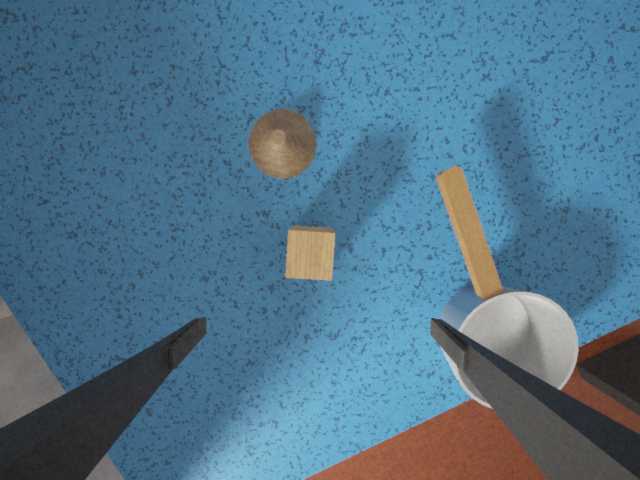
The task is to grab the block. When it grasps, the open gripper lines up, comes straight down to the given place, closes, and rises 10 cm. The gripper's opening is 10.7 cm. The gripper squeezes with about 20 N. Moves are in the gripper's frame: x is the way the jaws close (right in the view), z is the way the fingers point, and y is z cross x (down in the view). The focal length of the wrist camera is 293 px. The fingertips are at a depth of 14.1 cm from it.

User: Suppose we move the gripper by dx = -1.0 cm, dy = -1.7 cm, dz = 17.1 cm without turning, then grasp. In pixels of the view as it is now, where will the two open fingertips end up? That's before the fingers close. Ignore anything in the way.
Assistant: (258, 243) and (360, 244)

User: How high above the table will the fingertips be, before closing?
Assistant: 5.0 cm

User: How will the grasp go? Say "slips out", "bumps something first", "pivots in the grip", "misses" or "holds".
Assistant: holds

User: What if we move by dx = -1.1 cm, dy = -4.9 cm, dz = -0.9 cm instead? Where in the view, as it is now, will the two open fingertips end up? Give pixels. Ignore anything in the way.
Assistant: (168, 224) and (416, 225)

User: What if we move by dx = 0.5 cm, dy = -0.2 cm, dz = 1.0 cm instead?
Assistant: (223, 313) and (433, 314)

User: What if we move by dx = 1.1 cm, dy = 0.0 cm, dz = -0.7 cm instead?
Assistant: (225, 330) and (459, 332)
